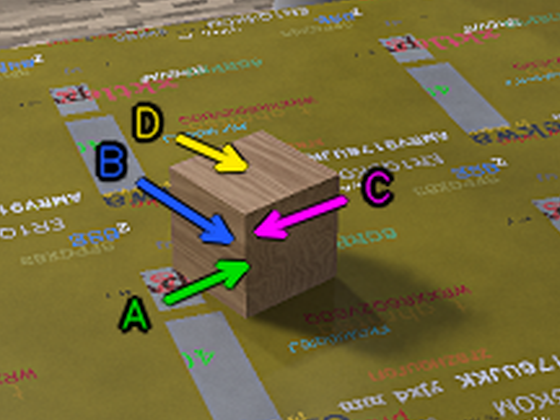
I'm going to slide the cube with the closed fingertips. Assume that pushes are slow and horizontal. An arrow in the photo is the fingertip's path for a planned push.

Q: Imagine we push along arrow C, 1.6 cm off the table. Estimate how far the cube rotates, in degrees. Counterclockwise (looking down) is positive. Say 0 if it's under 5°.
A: 0

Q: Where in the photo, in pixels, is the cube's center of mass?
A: (253, 222)
